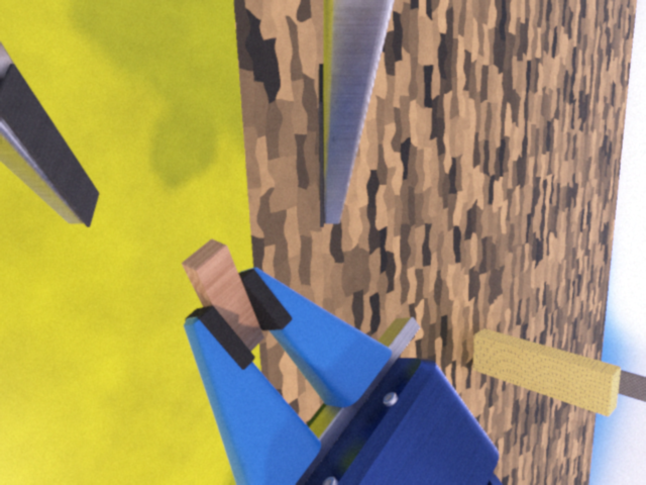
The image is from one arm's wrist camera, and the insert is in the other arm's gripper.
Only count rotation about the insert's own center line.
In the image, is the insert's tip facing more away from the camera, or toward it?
Toward
